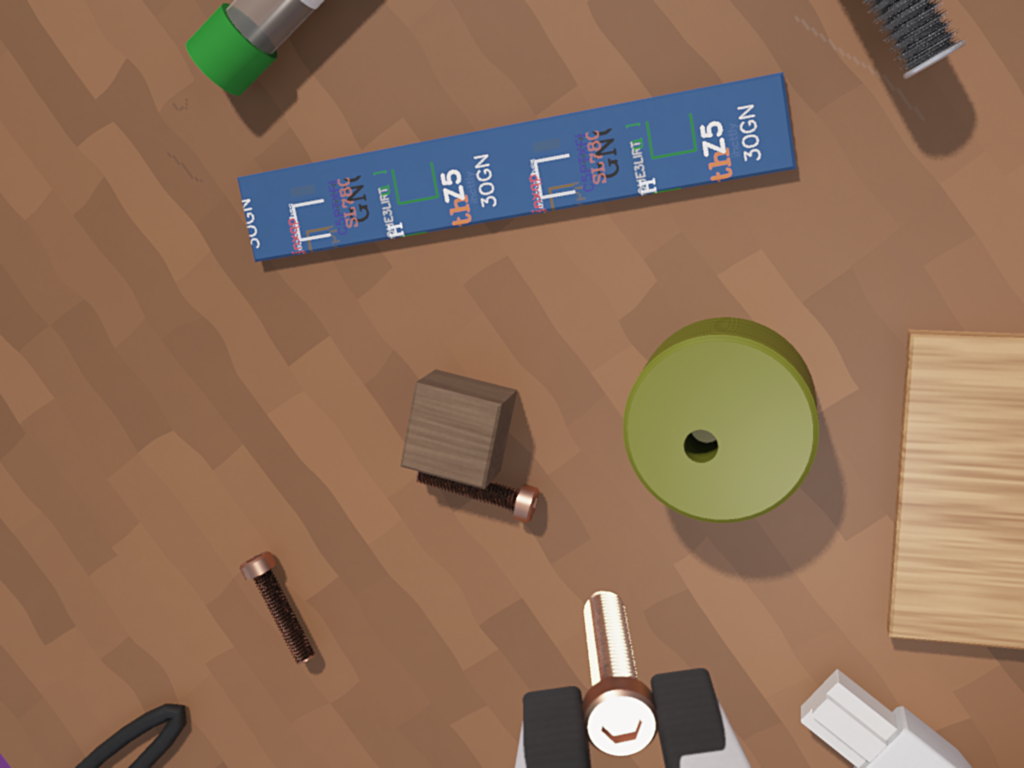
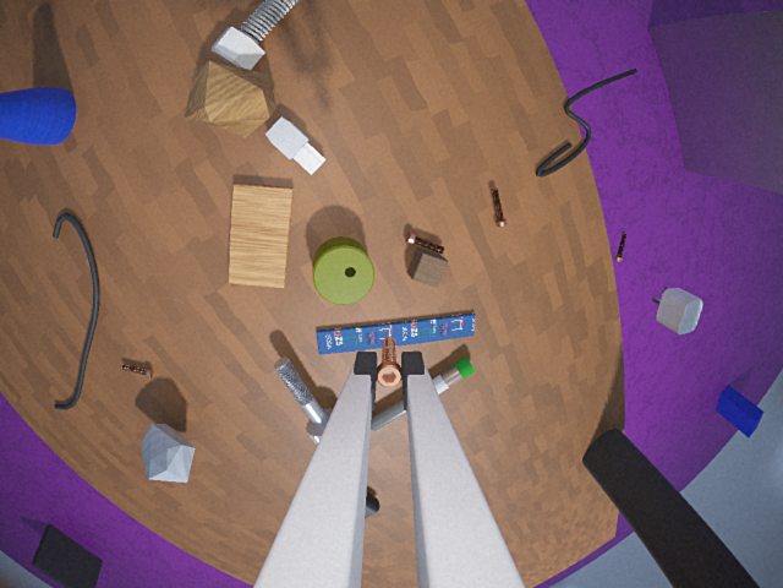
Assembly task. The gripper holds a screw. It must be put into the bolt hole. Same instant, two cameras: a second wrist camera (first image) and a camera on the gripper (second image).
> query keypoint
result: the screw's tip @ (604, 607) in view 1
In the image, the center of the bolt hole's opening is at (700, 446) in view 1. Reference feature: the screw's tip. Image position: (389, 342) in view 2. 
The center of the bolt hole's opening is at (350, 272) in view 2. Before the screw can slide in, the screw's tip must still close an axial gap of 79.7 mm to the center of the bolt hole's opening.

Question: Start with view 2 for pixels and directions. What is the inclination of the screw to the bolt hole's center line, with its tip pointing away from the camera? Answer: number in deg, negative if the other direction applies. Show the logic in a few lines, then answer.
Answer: Tip at (389, 342)
20 mm back along its center line: (389, 367)
If it were straight, that would be at (401, 373)
The difference has a component of 8.7 px nearer to the camera
At about 2.52 px/mm, that's 8.7 / 2.52 = 3.5 mm
Its rear end leans asin(3.5 / 20) = 10° that way, so its tip points further from the camera
Answer: 10
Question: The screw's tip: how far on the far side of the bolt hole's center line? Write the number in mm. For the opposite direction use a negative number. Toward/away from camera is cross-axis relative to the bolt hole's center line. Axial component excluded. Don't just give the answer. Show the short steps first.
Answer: View 2: tip at (389, 342), bolt hole at (350, 272)
View 1: tip at (604, 607), bolt hole at (700, 446)
Let g be the gap along the axis, d the offset away from view 2's camera, and s the offset to the right in view 2
s ≈ 5.8 mm
In view 2 it looks 28.4 mm out along the axis: 0.33 g + 0.94 d - 0.04 s = 28.4
In view 1 it looks 22.4 mm out along the axis: 0.26 g - 0.75 d + 0.61 s = 22.4
Solving: g = 79.7 mm, d = 2.5 mm
Answer: 2.5
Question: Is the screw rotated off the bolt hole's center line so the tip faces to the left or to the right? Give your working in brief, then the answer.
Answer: Tip at (389, 342)
20 mm back along its center line: (389, 367)
If it were straight, that would be at (401, 373)
The difference has a component of 10.0 px to the left
At about 3.19 px/mm, that's 10.0 / 3.19 = 3.1 mm
Its rear end leans asin(3.1 / 20) = 9° that way, so its tip points to the right
Answer: Right
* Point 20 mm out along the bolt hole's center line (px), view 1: (692, 475)
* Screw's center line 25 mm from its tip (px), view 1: (620, 721)
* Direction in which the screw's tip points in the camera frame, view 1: [0.01, -0.29, 0.96]
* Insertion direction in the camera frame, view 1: [0.22, -0.20, 0.95]
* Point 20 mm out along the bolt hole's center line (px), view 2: (354, 284)
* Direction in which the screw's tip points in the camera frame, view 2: [0.00, -0.24, 0.97]
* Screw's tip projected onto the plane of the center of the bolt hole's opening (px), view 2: (361, 272)
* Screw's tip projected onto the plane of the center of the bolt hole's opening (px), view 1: (667, 447)
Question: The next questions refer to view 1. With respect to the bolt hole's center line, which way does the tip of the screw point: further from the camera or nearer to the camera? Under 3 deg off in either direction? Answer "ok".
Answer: ok
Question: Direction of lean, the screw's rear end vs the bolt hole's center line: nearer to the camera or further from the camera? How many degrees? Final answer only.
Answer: Further, 1 deg
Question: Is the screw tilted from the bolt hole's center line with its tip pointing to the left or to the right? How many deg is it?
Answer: Left, 13 deg
